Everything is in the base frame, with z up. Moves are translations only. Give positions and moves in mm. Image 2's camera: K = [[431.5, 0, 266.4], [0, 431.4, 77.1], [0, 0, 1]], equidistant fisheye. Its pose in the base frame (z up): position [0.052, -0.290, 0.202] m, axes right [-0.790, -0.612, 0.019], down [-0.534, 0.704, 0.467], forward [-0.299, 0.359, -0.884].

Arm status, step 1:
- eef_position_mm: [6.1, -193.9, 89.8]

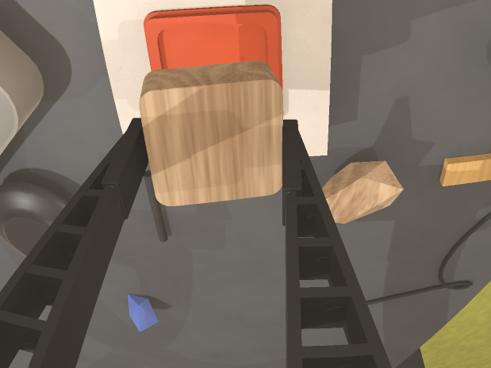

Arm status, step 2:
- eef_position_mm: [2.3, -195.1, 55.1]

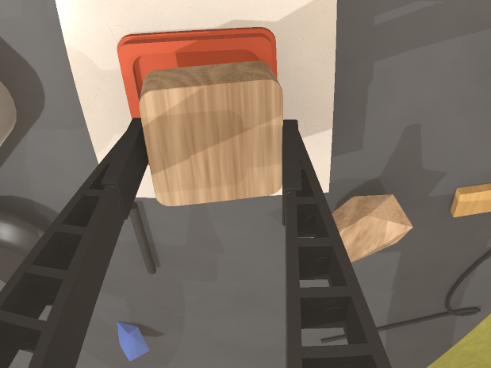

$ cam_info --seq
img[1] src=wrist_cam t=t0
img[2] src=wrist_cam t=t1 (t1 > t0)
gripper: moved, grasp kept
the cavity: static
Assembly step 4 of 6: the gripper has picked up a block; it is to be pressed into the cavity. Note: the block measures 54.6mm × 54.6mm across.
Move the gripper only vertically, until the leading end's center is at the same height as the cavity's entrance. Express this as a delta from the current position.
[0.0, 0.0, -9.6]
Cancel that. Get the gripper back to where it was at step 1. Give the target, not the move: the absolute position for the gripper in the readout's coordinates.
[6.1, -193.9, 89.8]
